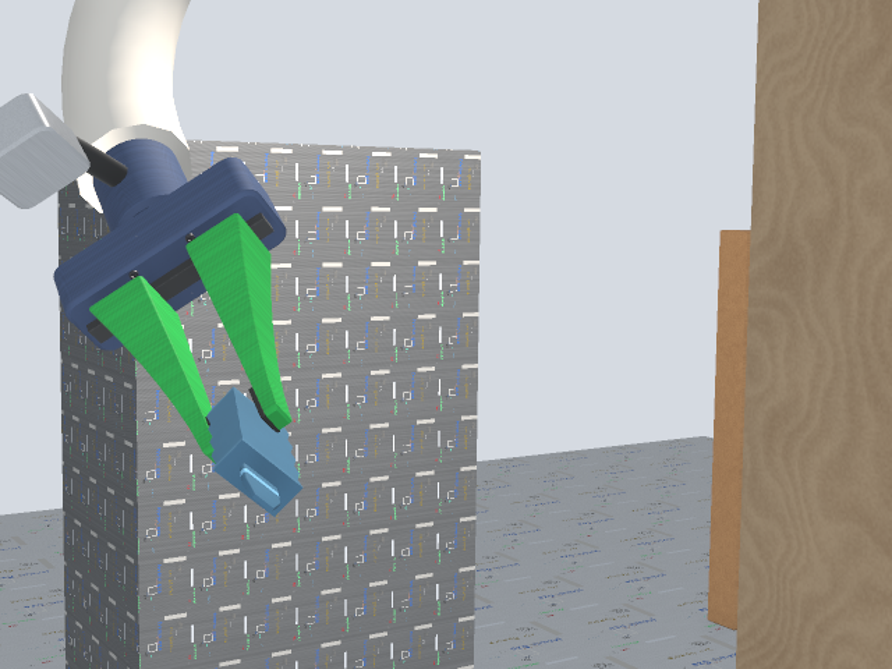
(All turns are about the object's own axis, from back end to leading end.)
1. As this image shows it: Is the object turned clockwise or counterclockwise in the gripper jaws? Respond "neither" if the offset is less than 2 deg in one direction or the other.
Counterclockwise
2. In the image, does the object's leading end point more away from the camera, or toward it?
Toward
